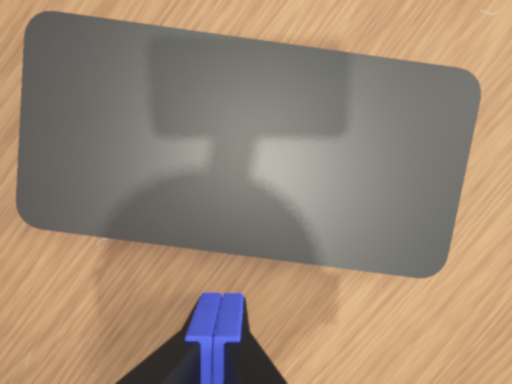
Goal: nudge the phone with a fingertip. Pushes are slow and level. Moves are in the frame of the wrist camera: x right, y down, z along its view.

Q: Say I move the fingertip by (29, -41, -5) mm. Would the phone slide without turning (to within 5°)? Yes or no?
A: No

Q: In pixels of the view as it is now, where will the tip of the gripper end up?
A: (302, 212)

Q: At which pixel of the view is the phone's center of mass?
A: (244, 150)
